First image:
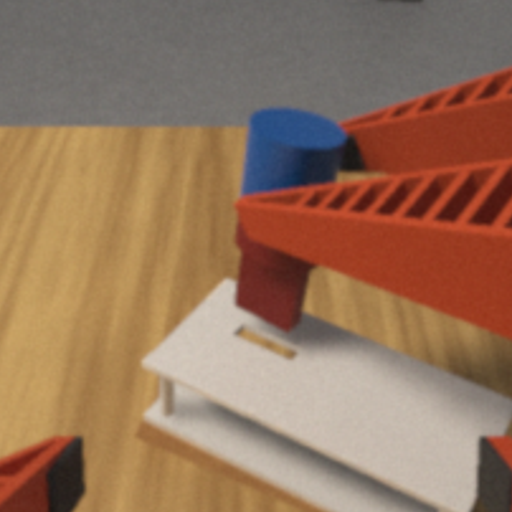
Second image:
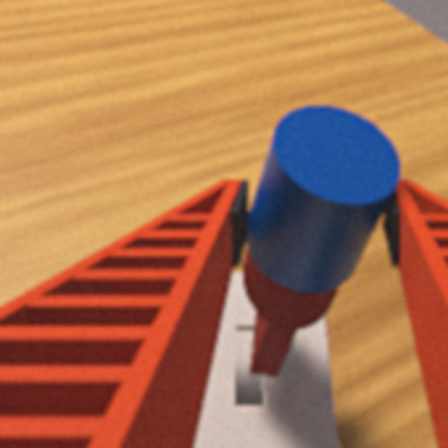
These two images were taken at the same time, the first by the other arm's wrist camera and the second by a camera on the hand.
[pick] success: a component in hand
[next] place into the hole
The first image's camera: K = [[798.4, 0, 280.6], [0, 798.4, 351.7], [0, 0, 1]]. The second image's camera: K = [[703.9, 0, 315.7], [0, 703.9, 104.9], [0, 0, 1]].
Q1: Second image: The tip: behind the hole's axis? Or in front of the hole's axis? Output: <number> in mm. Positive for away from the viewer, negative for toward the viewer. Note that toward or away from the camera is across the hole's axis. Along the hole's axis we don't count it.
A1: 3.4
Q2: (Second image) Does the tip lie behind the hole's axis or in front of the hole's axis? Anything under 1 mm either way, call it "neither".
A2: Behind
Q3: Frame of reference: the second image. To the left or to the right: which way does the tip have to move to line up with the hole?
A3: Left
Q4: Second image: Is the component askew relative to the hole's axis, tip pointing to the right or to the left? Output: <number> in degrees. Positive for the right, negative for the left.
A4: -5.9
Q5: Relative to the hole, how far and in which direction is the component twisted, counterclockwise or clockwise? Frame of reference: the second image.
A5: It's twisted 6.0° clockwise.
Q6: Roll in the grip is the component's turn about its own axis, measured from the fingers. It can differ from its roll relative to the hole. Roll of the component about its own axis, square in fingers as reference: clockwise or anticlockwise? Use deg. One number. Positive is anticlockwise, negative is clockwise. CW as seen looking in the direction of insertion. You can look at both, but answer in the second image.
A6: -1.2
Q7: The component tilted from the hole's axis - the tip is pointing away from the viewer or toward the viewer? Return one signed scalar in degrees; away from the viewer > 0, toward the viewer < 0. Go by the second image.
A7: -1.2
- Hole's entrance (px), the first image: (267,341)
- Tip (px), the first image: (266,315)
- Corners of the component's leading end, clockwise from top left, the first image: (235,306), (246,298), (298,324), (287,333)
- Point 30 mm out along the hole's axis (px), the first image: (275,268)
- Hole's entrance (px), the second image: (249,363)
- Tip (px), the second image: (265,337)
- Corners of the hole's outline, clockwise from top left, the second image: (235,325), (262,325), (264,406), (234,406)
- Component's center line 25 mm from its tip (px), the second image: (289,275)
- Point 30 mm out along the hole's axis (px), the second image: (262,291)
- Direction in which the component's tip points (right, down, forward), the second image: [-0.26, 0.76, 0.60]
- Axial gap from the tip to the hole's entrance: 7.4 mm
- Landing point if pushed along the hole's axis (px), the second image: (262,353)
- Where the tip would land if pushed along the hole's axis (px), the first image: (264,332)
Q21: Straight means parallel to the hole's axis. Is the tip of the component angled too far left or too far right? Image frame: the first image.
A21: Too far left
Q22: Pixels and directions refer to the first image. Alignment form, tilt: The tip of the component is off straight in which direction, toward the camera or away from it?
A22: The tip is off straight by 5.5° toward the camera.
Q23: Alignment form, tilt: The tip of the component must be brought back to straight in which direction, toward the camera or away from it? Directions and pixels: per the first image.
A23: The tip must be brought back 5.5° away from the camera.
